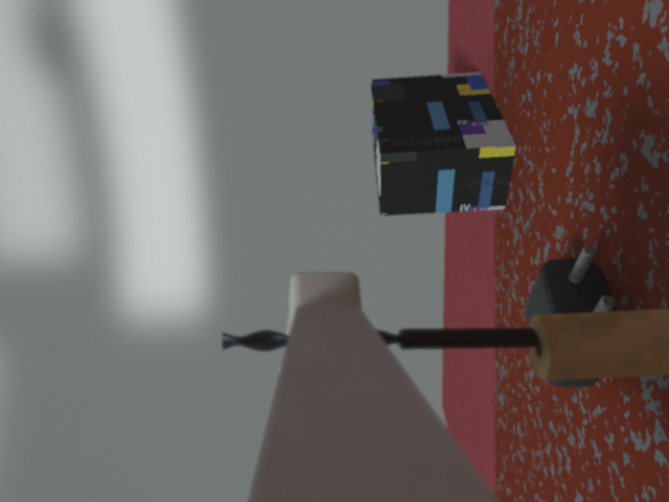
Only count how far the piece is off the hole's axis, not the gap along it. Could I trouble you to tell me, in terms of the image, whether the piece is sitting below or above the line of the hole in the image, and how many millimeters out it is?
Above, 1.5 mm
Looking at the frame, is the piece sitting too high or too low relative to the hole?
Too high
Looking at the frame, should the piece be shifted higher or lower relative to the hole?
Lower
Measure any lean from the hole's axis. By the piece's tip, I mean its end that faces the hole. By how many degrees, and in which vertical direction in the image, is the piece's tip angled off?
2° down
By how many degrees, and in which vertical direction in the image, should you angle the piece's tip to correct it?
2° up
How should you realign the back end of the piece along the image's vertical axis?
Tilt it down
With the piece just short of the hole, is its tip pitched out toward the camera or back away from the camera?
Back away from the camera
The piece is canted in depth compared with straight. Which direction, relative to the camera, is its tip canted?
Away from the camera
